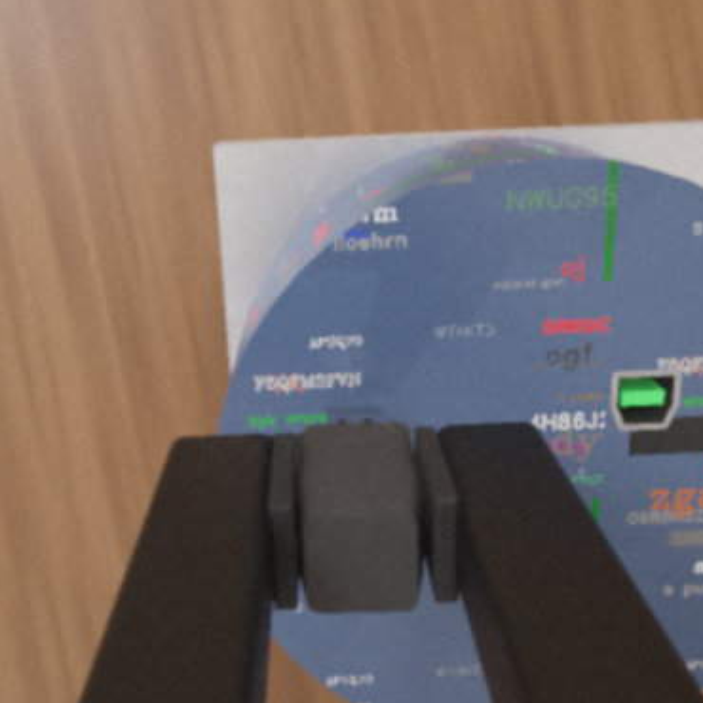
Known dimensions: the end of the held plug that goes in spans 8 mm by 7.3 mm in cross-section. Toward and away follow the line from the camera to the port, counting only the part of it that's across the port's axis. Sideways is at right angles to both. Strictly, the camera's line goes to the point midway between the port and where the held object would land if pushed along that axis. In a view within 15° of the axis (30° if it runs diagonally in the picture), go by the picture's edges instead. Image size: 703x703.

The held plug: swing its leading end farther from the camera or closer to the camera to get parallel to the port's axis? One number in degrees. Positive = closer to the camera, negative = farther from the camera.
+5

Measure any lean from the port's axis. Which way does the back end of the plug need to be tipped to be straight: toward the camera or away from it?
The back end needs to be tipped away from the camera.

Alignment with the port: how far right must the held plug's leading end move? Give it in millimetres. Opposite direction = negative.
+39.6

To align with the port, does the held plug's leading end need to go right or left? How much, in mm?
right, 39.6 mm

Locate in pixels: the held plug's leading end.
[354, 429]

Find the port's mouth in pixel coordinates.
[645, 400]

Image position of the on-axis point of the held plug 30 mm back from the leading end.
[360, 546]

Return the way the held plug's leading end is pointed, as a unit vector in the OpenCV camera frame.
[0.03, -0.16, 0.99]

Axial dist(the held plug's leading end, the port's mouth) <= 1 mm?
no

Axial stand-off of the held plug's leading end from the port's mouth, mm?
5.8 mm

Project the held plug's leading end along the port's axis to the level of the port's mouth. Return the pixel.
[352, 411]
